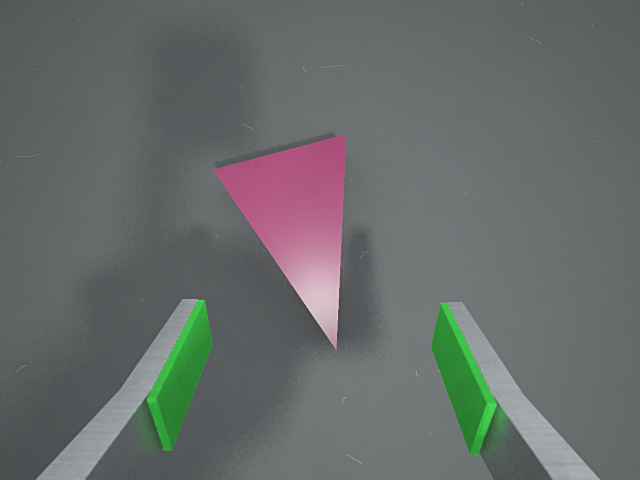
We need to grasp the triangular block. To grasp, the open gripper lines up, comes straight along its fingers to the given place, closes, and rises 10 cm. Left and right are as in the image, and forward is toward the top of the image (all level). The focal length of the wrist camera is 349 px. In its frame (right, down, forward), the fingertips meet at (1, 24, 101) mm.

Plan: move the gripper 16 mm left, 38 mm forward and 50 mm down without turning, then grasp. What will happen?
It slips out of the fingers as they lift.

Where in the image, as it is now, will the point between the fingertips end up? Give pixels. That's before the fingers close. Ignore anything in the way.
(285, 235)

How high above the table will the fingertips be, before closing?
24 mm

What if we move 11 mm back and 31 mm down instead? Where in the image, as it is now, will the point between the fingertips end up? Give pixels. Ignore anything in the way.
(321, 351)

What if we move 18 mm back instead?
(321, 391)

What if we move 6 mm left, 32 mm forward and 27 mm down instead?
(305, 235)

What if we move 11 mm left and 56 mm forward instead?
(286, 145)

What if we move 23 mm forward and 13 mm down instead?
(321, 252)
